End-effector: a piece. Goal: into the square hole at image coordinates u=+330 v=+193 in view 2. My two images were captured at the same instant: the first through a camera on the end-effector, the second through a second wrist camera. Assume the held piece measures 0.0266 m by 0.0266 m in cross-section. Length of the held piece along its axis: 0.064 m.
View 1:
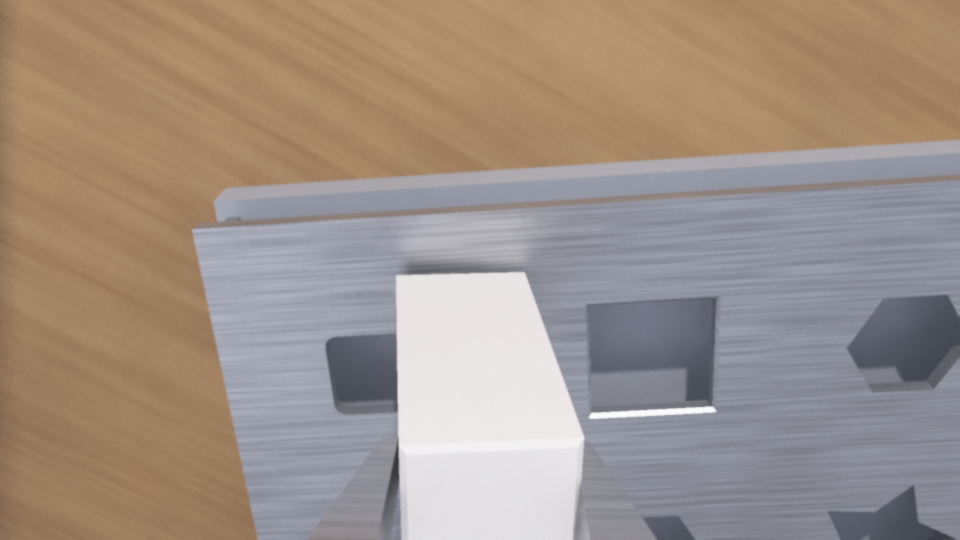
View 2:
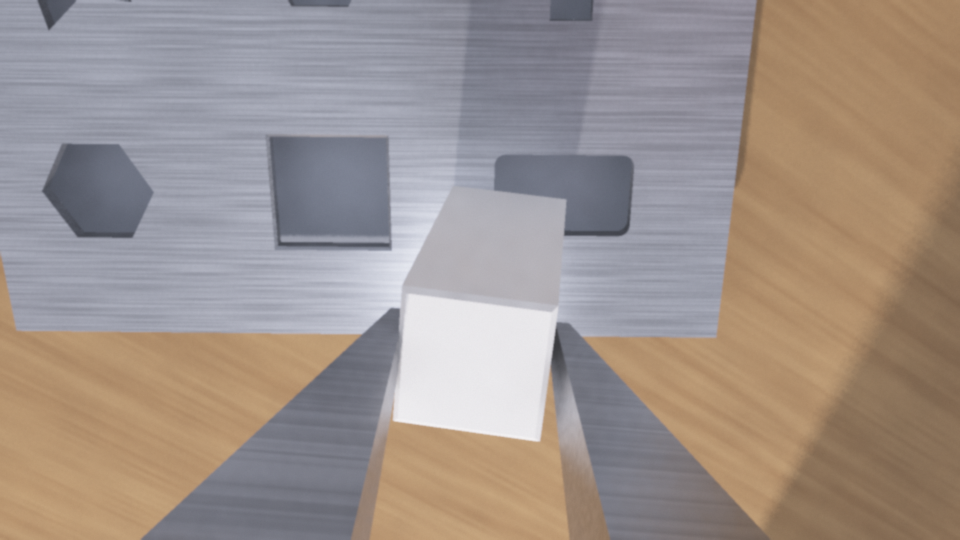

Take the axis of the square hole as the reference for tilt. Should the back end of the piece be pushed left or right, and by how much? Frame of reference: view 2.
Right, 6°
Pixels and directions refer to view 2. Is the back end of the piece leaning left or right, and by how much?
Left, 6°
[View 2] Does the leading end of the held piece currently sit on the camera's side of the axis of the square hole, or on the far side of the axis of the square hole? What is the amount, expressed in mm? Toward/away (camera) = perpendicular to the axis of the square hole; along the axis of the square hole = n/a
Far side, 1.9 mm
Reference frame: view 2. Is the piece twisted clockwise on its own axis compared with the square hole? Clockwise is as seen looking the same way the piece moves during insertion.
Yes
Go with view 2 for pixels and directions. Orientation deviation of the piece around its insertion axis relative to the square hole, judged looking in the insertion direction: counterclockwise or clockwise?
clockwise
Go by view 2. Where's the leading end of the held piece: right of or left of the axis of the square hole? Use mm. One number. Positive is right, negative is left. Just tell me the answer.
42.8
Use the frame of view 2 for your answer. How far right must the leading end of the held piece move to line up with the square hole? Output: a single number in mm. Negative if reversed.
-42.8
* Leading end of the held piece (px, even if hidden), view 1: (460, 329)
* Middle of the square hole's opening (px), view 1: (652, 359)
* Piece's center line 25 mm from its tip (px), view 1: (469, 388)
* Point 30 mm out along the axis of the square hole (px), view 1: (678, 436)
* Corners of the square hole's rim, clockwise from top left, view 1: (589, 307), (717, 299), (713, 409), (592, 415)
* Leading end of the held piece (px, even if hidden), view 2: (503, 244)
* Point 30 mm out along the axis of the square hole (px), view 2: (306, 235)
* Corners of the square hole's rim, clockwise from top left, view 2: (268, 137), (385, 138), (389, 248), (277, 247)
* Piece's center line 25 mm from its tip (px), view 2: (493, 283)
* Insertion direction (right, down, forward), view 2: [0.01, -0.37, 0.93]
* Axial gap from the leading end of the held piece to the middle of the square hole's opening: 2.7 mm
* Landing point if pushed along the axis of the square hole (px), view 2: (503, 240)
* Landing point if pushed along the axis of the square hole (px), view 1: (460, 323)
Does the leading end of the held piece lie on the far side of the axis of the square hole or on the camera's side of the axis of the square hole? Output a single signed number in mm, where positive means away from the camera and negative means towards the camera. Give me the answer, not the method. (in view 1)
-14.9
